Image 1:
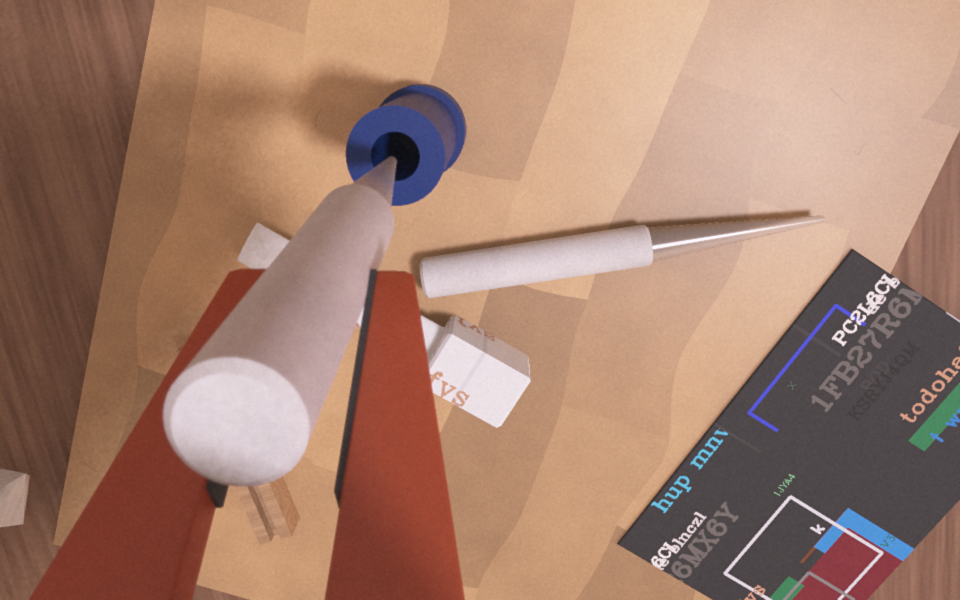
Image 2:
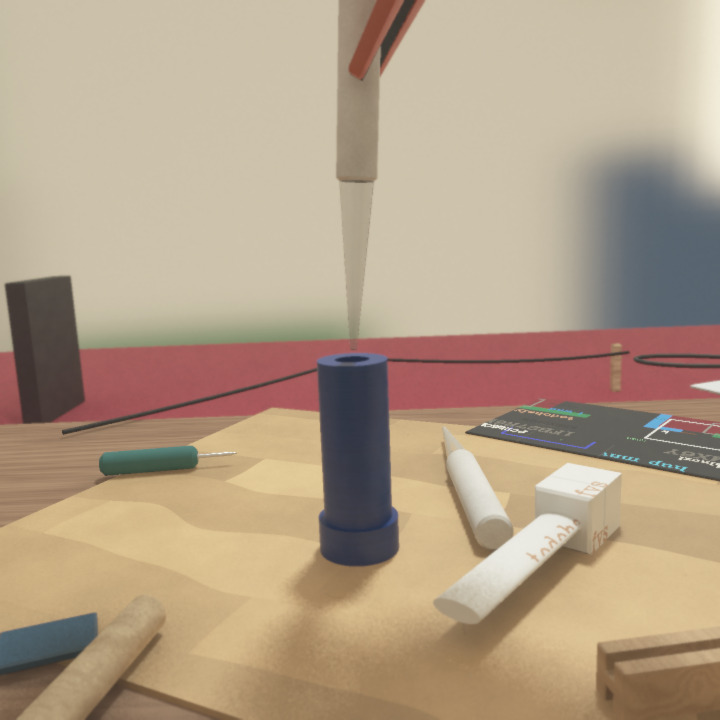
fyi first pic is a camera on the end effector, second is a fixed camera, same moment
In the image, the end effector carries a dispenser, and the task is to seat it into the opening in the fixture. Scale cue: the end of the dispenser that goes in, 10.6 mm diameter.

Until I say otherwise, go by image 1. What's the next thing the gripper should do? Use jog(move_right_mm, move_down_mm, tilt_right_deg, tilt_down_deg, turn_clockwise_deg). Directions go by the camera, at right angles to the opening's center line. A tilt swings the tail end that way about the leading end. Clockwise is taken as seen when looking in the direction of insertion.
jog(0.4, -0.6, -1, -3, 0)
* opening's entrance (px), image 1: [395, 156]
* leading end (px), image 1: [391, 161]
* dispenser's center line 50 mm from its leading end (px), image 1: [358, 217]
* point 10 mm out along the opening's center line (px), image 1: [389, 162]
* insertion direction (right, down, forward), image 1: [0.03, -0.29, 0.96]
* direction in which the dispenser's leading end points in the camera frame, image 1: [0.01, -0.34, 0.94]
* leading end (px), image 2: [353, 349]
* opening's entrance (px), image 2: [352, 359]
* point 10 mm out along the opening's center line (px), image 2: [350, 328]
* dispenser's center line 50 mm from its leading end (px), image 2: [356, 187]
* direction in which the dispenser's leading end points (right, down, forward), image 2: [-0.02, 0.98, 0.18]
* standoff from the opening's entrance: 0.003 m
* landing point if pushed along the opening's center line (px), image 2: [353, 359]
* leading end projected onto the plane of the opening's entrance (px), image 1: [393, 159]
